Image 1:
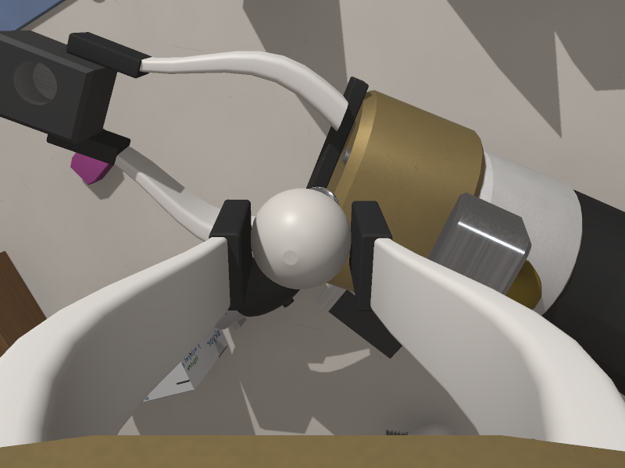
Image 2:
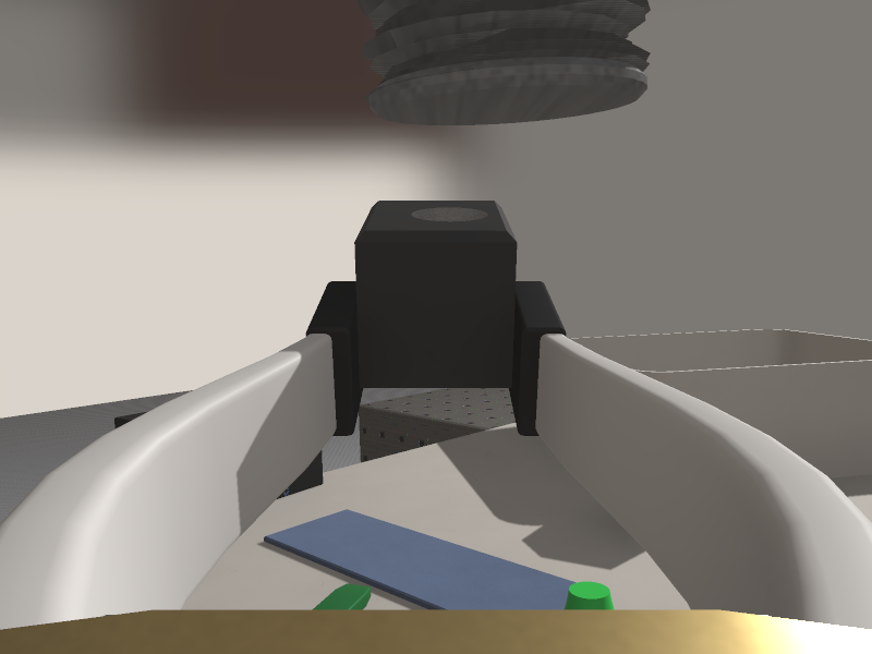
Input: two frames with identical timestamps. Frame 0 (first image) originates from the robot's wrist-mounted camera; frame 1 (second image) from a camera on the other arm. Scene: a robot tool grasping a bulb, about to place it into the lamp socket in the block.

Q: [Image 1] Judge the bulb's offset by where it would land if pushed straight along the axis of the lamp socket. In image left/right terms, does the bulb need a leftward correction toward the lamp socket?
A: Yes

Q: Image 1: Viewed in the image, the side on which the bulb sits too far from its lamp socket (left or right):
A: Right

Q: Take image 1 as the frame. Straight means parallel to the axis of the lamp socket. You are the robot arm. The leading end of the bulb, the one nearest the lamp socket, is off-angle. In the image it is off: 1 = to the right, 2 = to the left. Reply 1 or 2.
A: 1

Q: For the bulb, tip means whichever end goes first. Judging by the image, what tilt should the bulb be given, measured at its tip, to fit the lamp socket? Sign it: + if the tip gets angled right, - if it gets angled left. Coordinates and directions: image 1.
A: -11°

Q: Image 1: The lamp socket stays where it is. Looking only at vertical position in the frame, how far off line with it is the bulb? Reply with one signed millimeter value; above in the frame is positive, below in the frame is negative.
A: -36.9 mm

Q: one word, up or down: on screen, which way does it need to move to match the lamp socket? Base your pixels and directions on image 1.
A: up

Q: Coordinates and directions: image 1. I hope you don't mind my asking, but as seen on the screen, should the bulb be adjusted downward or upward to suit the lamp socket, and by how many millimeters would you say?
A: Upward, 36.9 mm
